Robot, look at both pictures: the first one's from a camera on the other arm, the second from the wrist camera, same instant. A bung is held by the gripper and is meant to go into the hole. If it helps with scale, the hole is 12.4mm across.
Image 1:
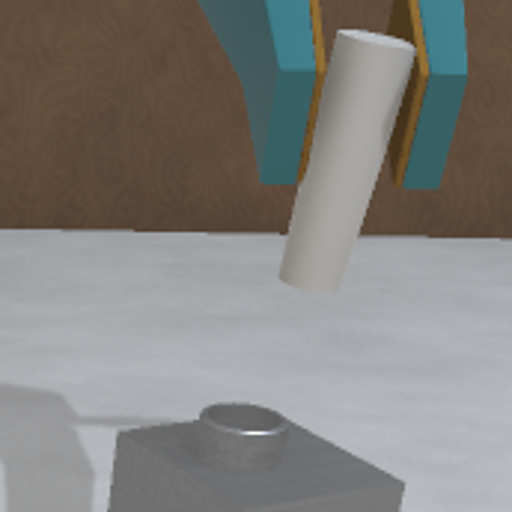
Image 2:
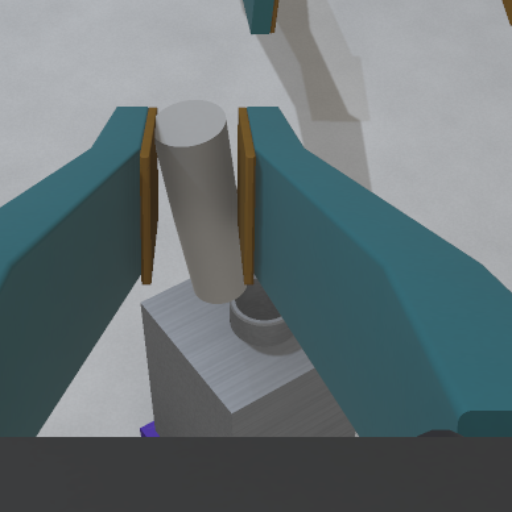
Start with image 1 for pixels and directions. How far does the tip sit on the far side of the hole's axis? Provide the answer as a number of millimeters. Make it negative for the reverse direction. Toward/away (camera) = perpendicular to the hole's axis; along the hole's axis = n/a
+15.1
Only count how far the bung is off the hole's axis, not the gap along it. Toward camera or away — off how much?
15.1 mm away from the camera.
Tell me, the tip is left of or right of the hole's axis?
right
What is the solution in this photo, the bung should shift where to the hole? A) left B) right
A
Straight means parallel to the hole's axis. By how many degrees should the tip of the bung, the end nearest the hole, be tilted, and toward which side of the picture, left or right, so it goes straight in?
6.0° to the right
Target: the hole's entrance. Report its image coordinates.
(244, 417)
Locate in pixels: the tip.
(308, 283)
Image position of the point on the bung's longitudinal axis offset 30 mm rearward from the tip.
(360, 99)
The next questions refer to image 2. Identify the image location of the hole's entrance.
(264, 298)
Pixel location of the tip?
(220, 283)
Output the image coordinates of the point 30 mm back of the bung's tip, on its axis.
(196, 164)
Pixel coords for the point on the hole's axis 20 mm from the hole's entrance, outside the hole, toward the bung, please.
(263, 230)
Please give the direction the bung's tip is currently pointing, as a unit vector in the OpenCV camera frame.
[0.15, 0.76, 0.63]
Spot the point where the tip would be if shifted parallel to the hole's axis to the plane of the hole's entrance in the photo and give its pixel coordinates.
(223, 350)
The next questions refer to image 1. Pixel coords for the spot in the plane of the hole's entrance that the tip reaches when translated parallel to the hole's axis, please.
(289, 394)
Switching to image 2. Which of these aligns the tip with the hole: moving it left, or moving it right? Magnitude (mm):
right, 8.7 mm
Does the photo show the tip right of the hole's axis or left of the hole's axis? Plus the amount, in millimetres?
left, 8.7 mm
